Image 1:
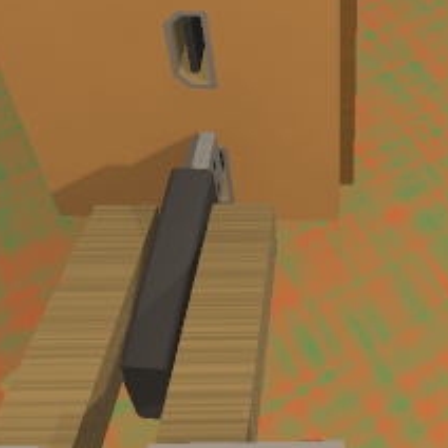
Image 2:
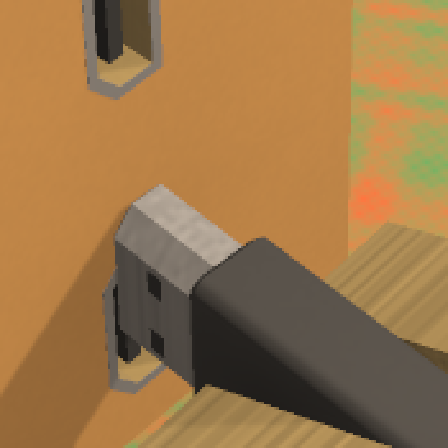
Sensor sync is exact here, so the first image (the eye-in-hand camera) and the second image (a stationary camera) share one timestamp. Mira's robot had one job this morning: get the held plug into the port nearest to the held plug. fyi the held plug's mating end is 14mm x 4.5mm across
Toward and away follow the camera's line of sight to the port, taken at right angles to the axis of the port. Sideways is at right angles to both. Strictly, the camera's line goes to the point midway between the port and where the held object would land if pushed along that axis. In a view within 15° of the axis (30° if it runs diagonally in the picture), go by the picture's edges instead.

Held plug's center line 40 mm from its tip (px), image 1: (158, 367)
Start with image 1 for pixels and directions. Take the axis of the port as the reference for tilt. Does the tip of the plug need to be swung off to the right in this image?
No.
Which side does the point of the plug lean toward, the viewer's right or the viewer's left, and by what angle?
The viewer's right, 3°
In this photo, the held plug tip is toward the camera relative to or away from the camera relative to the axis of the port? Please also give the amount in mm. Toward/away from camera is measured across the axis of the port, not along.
Toward, 6 mm
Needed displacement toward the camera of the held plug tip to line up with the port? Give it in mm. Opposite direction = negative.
-6
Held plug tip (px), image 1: (207, 157)
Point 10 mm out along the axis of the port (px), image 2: (240, 387)
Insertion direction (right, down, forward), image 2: [-0.75, -0.49, 0.44]
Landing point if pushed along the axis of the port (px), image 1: (208, 155)
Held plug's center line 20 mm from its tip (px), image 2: (339, 422)
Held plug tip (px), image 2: (138, 265)
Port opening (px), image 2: (139, 315)
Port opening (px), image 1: (212, 176)
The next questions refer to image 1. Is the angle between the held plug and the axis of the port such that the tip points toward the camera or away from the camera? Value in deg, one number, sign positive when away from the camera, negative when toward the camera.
-1
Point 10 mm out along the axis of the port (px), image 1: (204, 221)
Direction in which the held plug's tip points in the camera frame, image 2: [-0.72, -0.51, 0.47]
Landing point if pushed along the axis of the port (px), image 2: (135, 263)
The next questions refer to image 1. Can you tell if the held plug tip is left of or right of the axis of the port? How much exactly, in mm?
Left, 1 mm
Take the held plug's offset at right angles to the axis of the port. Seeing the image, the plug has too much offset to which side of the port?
The left
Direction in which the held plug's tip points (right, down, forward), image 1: [0.06, -0.73, 0.68]
